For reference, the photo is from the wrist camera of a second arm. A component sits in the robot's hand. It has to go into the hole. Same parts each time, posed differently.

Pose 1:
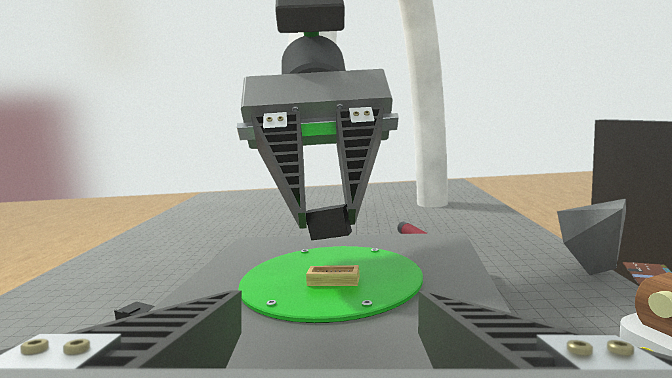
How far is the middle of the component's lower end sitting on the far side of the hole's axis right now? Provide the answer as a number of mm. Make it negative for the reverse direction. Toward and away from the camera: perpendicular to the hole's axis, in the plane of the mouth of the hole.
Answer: -2.0

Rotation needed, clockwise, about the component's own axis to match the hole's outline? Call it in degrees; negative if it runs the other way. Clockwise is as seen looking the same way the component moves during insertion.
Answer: -12

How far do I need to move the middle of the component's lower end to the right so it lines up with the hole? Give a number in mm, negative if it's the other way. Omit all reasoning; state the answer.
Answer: -0.7

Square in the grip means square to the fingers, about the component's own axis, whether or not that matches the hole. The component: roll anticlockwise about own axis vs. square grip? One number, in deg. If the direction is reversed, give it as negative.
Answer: -23
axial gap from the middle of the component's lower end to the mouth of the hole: 23.6 mm

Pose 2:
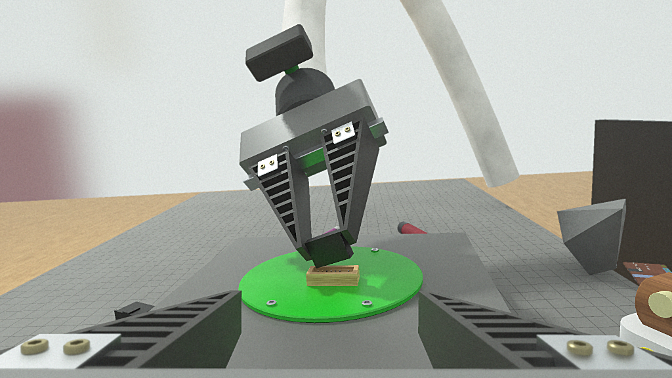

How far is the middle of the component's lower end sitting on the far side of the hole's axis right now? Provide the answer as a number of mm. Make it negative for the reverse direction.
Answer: +1.0

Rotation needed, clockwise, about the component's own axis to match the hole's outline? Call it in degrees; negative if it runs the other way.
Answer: -12

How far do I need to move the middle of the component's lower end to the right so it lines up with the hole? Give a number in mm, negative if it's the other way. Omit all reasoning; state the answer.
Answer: -1.7

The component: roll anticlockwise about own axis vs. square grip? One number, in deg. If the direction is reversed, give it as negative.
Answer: -12
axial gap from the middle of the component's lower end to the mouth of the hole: 5.3 mm

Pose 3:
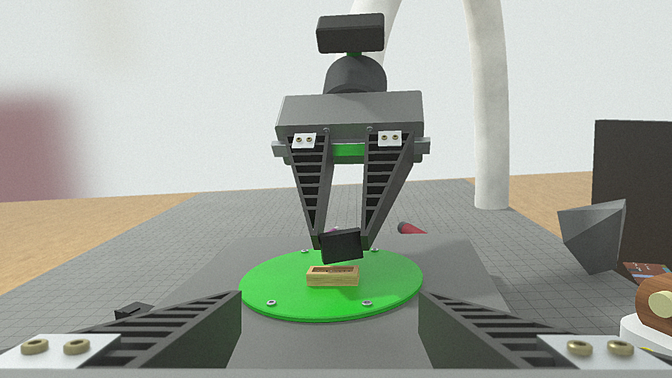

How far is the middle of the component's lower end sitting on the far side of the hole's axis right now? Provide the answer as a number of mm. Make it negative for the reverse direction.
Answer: -0.8

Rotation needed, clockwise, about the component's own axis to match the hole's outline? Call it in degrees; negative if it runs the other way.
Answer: +20

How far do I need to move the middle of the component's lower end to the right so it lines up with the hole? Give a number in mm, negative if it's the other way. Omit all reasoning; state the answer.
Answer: -7.0

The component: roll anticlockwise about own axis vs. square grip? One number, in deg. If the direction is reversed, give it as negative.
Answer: +20
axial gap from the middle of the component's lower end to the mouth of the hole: 6.7 mm

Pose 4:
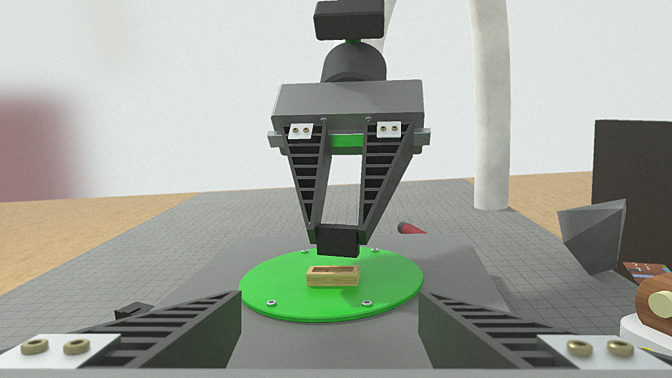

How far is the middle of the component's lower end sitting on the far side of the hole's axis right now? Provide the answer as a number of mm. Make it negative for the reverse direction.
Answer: -5.9

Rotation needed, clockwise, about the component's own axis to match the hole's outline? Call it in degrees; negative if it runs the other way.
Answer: -9

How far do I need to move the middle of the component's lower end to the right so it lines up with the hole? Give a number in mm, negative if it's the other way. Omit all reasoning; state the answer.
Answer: -4.2

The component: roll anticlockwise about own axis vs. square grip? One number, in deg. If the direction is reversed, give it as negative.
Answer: -9
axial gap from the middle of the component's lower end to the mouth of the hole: 12.2 mm
